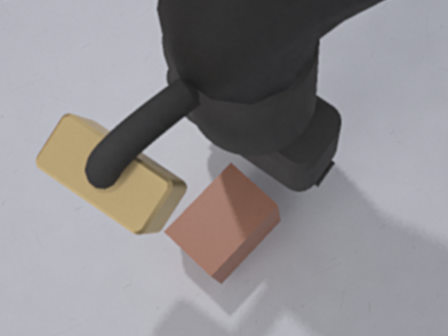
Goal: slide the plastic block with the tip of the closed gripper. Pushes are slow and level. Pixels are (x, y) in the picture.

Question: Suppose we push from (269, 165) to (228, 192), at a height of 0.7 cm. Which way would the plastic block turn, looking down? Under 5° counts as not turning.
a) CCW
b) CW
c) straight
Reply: a
